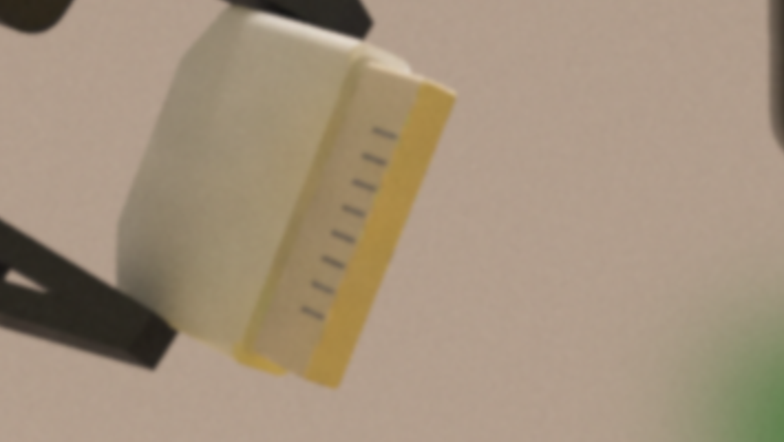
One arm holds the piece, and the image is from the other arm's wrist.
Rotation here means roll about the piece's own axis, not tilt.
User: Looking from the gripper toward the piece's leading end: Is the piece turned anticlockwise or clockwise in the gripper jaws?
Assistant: Clockwise

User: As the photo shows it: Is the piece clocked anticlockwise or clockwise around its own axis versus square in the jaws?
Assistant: Anticlockwise

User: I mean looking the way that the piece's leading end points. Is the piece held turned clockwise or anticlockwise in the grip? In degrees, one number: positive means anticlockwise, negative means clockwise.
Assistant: -14

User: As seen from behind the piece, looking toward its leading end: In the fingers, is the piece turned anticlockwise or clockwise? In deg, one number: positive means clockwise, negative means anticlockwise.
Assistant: 14
